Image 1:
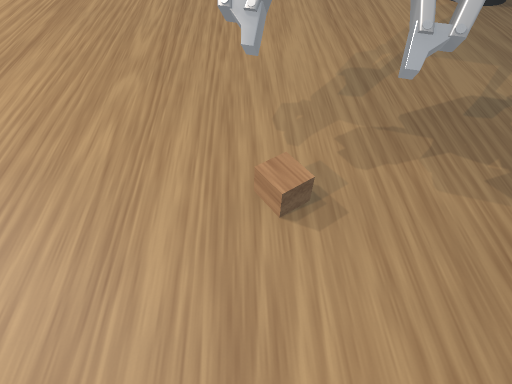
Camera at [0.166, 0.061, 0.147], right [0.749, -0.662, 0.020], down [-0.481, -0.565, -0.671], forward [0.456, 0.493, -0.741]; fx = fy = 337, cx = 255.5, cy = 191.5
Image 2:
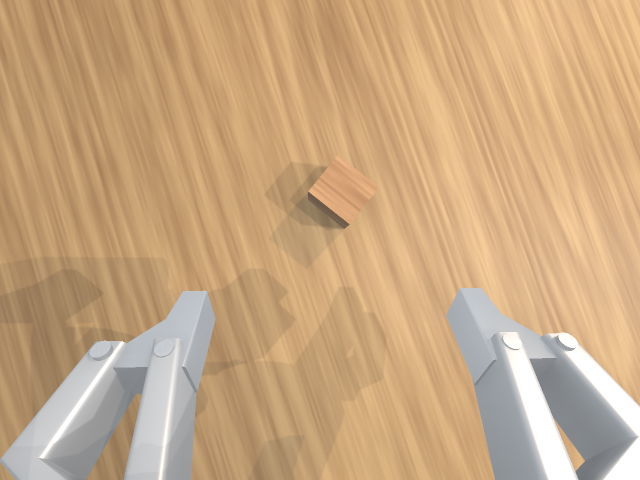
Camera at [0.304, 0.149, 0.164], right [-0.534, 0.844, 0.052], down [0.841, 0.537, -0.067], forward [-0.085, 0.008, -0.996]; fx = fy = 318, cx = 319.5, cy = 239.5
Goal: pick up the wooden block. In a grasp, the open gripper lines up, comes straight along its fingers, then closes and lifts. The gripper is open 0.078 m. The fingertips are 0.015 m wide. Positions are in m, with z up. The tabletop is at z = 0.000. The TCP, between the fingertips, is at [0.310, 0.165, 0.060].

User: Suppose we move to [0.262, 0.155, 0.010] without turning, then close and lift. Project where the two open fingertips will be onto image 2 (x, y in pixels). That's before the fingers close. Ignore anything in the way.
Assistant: [279, 196] and [436, 197]

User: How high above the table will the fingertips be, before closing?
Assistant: 0.010 m

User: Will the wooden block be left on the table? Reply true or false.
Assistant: false

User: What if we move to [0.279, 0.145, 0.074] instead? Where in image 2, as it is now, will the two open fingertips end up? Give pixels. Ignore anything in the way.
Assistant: [200, 180] and [470, 182]

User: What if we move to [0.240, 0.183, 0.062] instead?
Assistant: [376, 153] and [601, 156]

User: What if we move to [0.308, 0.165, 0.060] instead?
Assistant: [214, 301] and [454, 298]

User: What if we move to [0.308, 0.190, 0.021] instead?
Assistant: [289, 319] and [461, 316]
